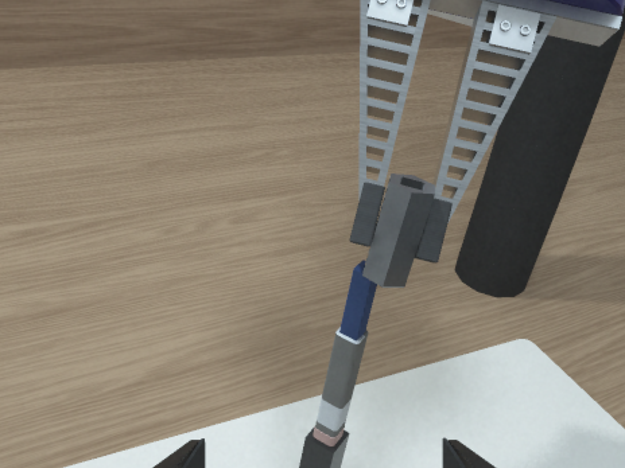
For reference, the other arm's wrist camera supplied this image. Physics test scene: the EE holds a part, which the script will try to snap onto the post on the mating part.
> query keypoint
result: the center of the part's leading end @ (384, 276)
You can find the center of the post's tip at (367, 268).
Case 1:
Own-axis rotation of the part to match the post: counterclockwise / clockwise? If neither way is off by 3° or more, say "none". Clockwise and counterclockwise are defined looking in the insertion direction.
clockwise
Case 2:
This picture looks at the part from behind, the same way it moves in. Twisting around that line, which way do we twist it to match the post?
Clockwise.
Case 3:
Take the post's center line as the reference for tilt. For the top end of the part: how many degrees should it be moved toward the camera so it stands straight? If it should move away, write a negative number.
+8°
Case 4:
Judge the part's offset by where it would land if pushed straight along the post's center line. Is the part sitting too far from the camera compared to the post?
No
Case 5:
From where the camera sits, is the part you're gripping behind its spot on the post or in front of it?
In front
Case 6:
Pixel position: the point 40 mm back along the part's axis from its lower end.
(410, 191)
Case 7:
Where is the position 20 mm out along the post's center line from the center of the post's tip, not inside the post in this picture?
(376, 230)
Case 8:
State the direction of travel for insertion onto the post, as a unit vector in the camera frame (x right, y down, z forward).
[-0.15, 0.82, 0.55]
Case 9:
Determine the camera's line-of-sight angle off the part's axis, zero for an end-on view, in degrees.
63°
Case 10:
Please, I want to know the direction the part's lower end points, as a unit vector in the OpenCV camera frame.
[-0.21, 0.87, 0.44]
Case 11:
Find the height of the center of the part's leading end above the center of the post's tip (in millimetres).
1.7 mm
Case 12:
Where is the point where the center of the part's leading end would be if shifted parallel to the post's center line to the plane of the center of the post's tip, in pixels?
(383, 279)
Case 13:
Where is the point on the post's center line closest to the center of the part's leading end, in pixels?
(368, 265)
